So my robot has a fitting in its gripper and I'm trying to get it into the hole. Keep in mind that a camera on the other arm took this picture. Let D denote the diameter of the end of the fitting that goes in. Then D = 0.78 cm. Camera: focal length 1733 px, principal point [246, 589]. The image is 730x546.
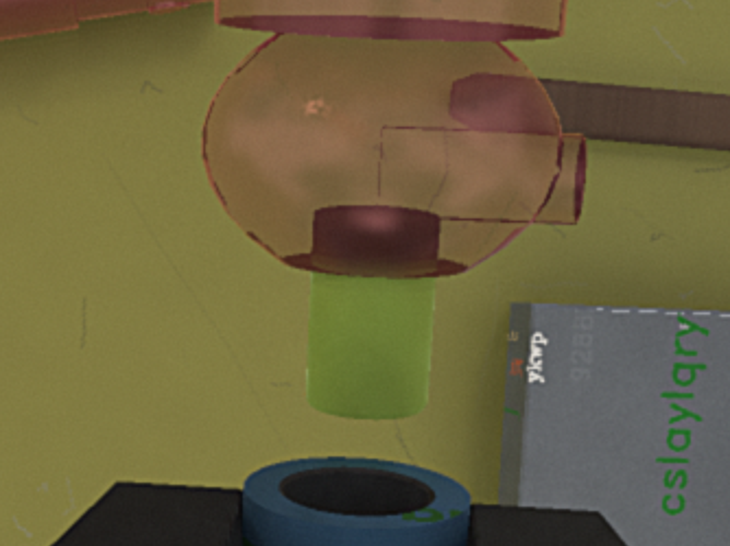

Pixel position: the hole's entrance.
[356, 490]
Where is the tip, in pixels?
[366, 403]
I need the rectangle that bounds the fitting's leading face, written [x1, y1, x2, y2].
[305, 387, 427, 420]
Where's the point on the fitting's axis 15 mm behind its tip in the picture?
[380, 163]
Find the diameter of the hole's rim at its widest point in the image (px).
148
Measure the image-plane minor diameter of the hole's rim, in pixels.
46
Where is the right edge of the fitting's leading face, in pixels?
[427, 406]
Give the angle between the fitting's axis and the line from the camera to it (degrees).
75
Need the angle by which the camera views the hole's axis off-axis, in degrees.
72
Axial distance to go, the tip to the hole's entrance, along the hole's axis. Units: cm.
0.30 cm
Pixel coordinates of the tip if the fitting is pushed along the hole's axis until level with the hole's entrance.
[363, 448]
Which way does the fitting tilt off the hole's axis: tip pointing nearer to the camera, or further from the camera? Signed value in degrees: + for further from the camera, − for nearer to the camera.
0
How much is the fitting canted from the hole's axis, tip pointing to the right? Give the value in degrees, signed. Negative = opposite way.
1
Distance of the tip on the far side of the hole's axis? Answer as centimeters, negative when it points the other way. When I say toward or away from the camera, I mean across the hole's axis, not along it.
0.88
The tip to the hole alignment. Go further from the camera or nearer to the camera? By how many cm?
0.88 cm nearer
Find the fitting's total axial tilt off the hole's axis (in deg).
1
